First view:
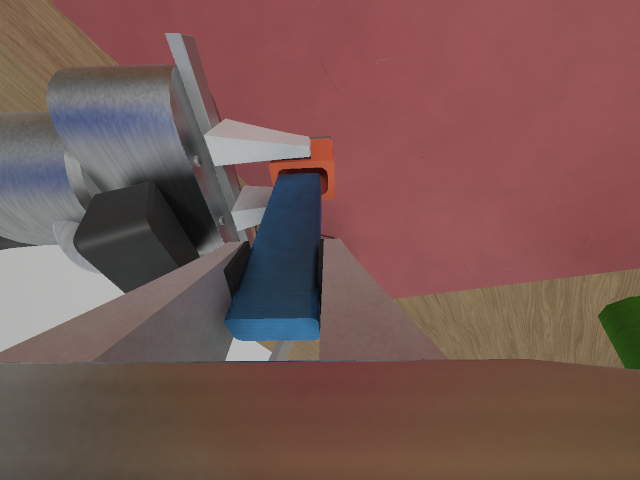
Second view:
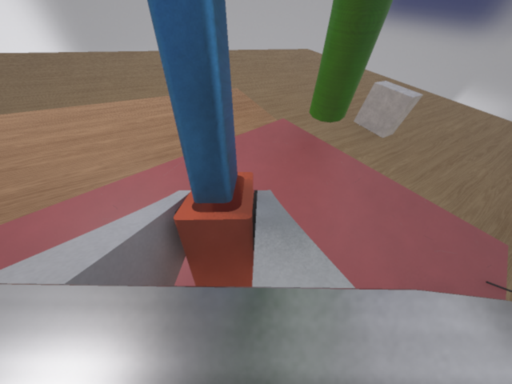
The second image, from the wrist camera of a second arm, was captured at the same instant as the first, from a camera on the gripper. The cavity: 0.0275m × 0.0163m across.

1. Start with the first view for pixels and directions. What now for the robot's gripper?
Shift the grasped block 2 mm right. Then guide it straight in.
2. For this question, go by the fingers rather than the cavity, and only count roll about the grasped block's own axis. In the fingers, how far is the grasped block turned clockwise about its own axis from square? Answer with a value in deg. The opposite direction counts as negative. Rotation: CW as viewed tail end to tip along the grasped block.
0
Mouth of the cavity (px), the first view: (303, 182)
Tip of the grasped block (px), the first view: (299, 184)
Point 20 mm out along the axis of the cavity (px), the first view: (300, 201)
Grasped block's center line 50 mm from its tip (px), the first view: (288, 247)
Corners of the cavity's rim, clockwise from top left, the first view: (275, 169), (327, 167), (328, 194), (281, 196)
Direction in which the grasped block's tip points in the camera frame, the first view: [0.01, -0.66, 0.75]
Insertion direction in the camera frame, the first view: [0.01, -0.66, 0.75]
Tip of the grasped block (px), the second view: (218, 185)
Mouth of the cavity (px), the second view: (221, 190)
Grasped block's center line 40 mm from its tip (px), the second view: (198, 40)
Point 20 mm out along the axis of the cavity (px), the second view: (214, 135)
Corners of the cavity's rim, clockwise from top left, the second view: (208, 175), (245, 175), (240, 211), (187, 212)
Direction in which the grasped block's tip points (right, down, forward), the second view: [0.01, 0.87, 0.50]
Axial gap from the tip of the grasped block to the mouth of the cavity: 3 mm
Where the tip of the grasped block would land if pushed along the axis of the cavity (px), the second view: (219, 192)
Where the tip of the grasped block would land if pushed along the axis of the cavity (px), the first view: (300, 181)
